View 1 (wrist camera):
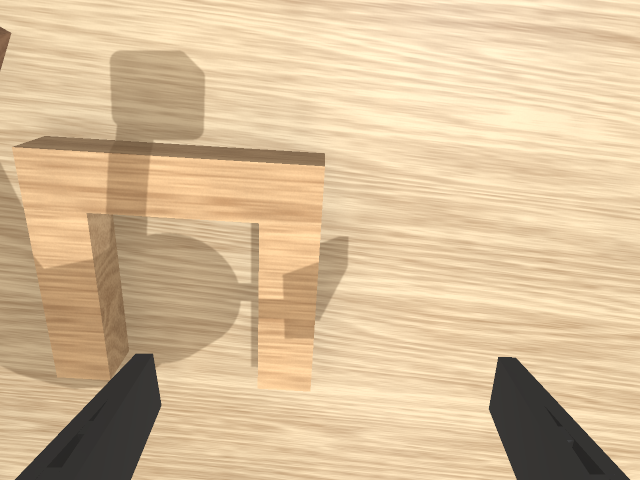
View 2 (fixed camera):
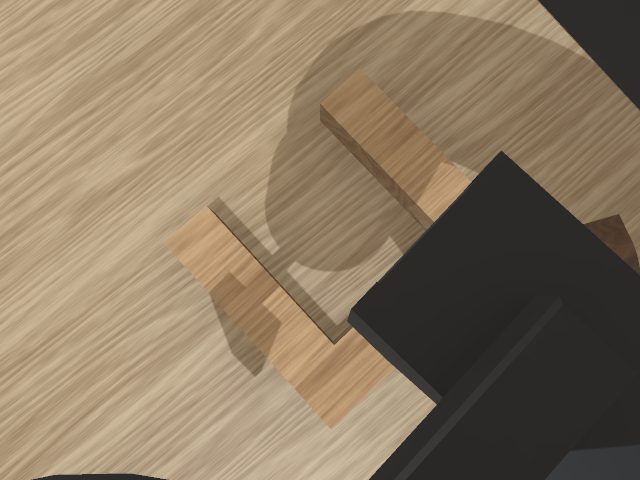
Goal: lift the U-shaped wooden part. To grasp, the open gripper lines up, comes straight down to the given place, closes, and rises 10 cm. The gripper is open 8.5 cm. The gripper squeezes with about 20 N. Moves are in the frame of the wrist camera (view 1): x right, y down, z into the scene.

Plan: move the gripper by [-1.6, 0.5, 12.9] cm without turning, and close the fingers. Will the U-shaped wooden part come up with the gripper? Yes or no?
Yes
